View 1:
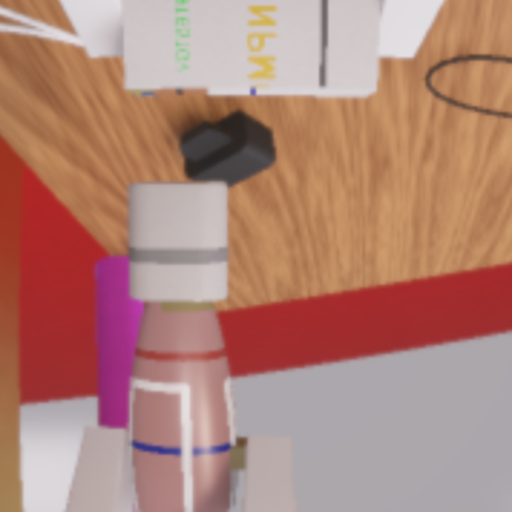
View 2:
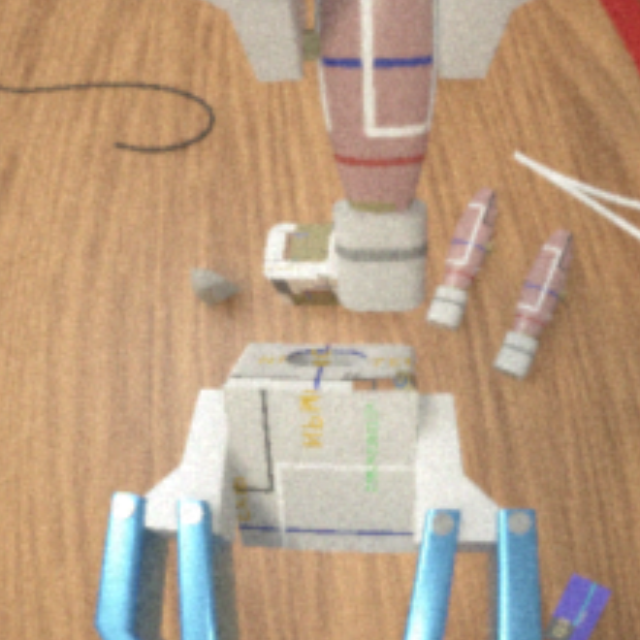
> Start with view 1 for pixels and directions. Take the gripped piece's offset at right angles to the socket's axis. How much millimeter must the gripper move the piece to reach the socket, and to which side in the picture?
13.0 mm to the right

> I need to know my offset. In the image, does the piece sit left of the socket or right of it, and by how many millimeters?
Left of it, 13.0 mm

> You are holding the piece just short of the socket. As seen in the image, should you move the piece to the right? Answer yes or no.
Yes

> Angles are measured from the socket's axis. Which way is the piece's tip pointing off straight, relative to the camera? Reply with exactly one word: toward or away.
away

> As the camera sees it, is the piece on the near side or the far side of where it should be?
the near side
